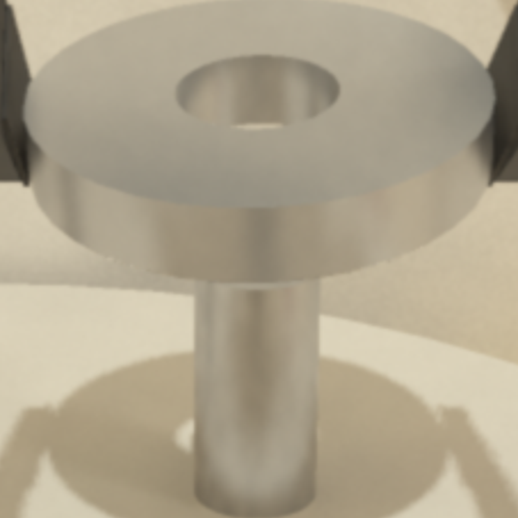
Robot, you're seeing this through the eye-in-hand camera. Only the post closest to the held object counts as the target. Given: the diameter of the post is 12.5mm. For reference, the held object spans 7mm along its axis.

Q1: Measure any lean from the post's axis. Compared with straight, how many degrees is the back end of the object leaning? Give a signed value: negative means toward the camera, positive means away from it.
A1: -13°
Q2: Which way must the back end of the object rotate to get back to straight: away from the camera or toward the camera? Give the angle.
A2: Away from the camera, 13°
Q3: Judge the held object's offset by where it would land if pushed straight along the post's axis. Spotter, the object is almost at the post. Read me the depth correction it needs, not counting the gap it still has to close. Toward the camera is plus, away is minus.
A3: -7 mm
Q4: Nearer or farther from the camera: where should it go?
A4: farther
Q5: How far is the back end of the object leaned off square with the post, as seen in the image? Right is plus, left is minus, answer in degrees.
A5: -2°
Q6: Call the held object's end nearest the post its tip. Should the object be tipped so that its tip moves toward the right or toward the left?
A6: Its tip should move toward the left.
